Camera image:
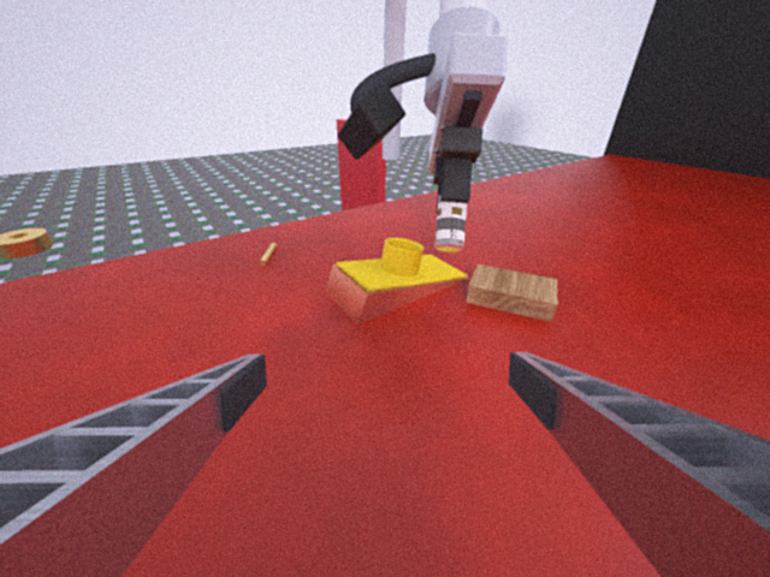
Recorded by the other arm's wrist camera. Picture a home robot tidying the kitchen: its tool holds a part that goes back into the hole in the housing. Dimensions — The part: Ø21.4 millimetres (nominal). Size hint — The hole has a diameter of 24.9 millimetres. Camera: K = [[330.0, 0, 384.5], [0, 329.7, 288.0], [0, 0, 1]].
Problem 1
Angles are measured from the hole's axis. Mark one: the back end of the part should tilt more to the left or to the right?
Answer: right
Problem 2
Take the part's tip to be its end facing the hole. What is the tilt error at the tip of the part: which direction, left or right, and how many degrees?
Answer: Right, 9°
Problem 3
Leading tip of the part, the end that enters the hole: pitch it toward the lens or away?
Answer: Away
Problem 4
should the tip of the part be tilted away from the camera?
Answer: yes
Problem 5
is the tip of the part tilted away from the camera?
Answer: no
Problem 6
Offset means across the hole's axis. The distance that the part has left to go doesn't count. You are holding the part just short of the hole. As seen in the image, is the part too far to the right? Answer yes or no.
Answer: Yes
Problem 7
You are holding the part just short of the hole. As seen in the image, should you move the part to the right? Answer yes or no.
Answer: No
